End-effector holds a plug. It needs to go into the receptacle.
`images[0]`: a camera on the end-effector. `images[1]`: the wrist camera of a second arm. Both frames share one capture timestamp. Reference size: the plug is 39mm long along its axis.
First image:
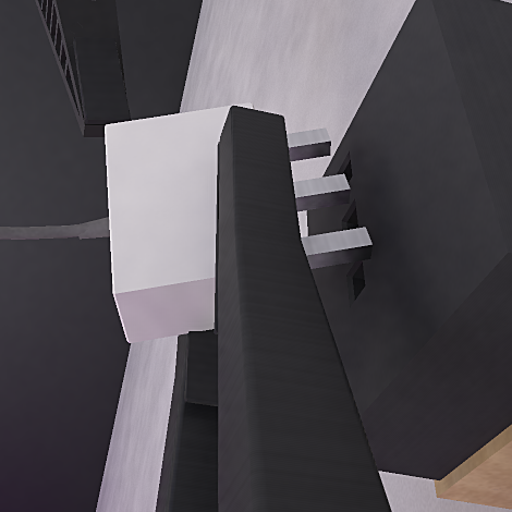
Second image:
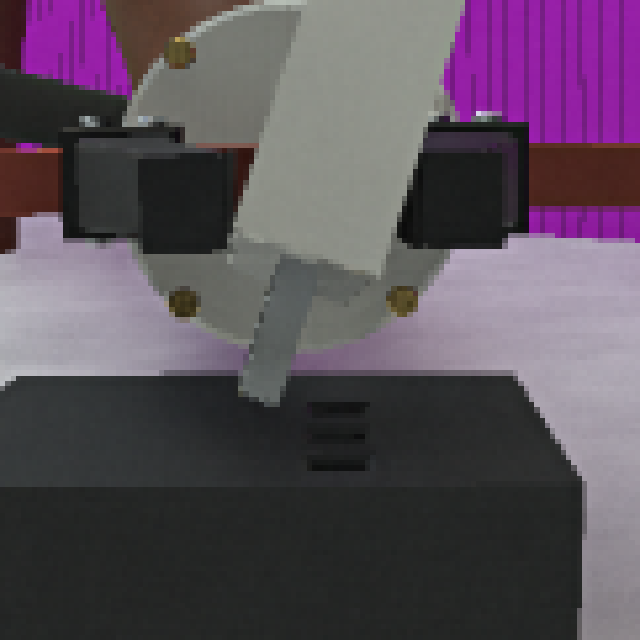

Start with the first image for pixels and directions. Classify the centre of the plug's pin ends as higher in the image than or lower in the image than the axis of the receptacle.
higher
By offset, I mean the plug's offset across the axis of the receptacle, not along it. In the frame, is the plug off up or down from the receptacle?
up
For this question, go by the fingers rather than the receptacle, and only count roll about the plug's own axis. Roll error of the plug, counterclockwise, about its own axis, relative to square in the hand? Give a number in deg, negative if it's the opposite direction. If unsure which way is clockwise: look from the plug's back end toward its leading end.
1
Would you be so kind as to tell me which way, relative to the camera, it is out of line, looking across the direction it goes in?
Toward the camera
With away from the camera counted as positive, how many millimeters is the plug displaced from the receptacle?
-5.2 mm
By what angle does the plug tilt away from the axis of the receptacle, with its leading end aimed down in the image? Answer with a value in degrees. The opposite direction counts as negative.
-21
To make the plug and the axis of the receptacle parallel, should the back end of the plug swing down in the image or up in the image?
up
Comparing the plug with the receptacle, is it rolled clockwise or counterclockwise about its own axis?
counterclockwise
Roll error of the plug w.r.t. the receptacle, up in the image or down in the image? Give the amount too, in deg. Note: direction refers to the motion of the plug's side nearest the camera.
3° up
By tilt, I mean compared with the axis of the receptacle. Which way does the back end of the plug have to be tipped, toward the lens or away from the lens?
Toward the lens
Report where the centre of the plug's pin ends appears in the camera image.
[346, 188]
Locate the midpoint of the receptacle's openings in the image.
[349, 224]
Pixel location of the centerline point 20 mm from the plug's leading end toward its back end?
[230, 207]
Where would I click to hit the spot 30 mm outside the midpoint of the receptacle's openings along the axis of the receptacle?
[184, 189]
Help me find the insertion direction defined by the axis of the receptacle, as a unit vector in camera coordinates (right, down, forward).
[0.97, 0.21, 0.13]
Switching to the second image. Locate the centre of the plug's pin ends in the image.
[255, 398]
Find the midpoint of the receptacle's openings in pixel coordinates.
[337, 433]
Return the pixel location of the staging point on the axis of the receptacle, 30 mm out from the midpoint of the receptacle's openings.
[334, 115]
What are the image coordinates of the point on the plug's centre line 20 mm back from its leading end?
[318, 197]
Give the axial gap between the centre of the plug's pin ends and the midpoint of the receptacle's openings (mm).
3.5
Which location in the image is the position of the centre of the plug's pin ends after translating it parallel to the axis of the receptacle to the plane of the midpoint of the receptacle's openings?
[255, 435]
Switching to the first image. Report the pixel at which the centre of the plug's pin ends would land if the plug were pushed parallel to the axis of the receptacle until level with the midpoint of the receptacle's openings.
[366, 192]
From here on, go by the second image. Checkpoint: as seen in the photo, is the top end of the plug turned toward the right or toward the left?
right
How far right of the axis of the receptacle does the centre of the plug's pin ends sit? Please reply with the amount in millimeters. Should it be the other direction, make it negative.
-7.8
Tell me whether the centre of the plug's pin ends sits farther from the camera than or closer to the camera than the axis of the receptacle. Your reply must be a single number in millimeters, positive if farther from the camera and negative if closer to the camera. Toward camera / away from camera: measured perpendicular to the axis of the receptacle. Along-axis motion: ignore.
-0.5
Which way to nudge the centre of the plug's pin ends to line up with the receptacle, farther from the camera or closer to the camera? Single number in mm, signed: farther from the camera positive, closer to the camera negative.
0.5
